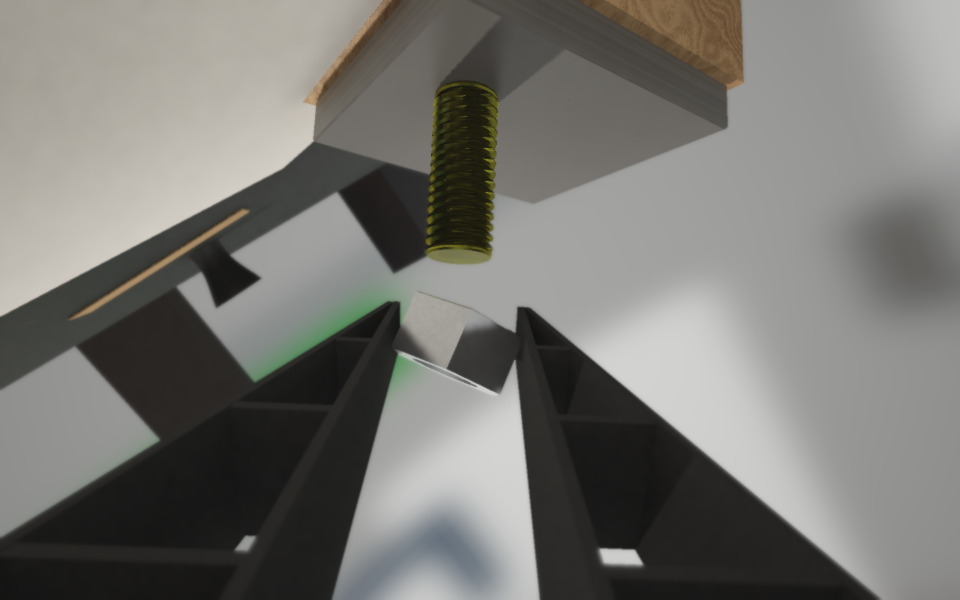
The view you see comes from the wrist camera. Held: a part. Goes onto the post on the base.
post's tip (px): (459, 257)
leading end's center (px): (468, 318)
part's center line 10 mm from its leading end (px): (451, 358)
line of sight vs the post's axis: 76°
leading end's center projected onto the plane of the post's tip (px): (471, 260)
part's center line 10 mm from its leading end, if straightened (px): (466, 361)

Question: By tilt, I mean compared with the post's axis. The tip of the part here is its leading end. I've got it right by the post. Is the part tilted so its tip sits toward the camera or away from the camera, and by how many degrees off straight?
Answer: Tip away from the camera, 2°

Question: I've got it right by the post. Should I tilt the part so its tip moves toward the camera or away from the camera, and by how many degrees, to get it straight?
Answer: Tip toward the camera, 2°

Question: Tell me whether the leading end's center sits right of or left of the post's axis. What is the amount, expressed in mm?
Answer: right, 3 mm

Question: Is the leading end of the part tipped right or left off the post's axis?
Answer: right

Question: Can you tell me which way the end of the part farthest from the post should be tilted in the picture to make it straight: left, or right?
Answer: Right
